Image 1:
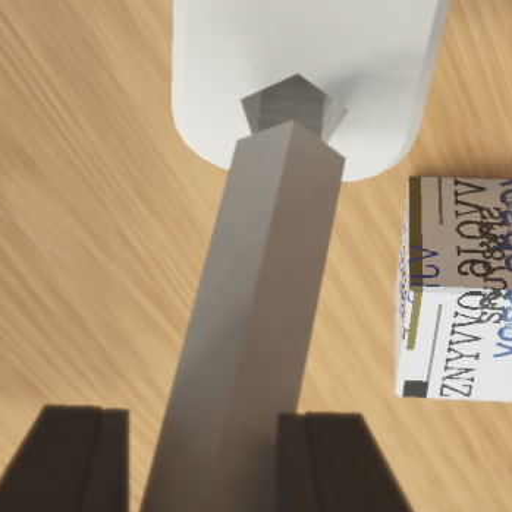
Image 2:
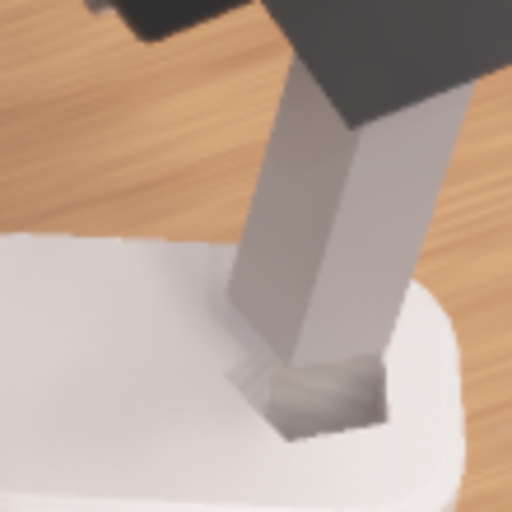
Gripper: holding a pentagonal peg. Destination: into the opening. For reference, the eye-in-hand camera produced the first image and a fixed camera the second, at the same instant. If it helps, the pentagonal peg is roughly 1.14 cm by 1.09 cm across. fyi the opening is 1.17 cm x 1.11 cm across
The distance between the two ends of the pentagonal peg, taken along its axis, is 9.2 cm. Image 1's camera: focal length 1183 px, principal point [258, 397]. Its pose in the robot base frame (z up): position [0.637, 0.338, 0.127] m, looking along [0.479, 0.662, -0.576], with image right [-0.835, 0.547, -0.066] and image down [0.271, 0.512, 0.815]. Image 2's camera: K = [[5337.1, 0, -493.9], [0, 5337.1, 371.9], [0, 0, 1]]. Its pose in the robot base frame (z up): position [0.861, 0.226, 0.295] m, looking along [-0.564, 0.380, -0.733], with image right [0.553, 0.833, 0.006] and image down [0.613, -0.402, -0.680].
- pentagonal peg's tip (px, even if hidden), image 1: [290, 158]
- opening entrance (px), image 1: [292, 118]
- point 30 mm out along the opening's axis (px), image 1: [276, 334]
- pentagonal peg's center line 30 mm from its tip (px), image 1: [236, 397]
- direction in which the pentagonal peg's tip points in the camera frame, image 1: [0.18, -0.83, 0.52]
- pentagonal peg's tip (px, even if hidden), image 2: [312, 306]
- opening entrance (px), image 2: [313, 380]
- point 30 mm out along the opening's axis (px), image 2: [367, 62]
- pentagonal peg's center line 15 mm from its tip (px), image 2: [354, 168]
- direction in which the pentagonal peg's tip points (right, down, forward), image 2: [-0.06, 0.59, 0.80]
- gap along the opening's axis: 7.1 mm
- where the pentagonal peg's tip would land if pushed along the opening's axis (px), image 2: [300, 378]
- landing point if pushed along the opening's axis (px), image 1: [294, 112]
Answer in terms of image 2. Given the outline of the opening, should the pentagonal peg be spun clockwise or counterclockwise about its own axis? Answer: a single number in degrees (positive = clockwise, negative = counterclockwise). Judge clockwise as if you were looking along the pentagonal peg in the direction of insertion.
1
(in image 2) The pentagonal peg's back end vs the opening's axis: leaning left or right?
right
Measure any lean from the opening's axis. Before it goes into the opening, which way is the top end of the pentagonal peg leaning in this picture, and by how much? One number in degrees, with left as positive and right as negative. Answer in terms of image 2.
-5°
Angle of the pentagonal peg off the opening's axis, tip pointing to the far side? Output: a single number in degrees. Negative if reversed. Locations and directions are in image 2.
6
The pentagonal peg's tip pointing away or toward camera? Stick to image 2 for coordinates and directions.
away
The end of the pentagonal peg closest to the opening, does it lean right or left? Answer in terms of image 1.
It leans right.
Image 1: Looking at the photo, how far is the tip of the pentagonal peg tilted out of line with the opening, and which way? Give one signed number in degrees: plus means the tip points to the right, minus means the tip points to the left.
6°
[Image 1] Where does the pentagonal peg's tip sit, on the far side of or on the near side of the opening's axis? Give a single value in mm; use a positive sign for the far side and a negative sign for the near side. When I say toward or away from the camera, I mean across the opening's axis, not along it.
-0.9
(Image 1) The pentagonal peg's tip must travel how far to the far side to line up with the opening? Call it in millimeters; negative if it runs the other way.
0.9
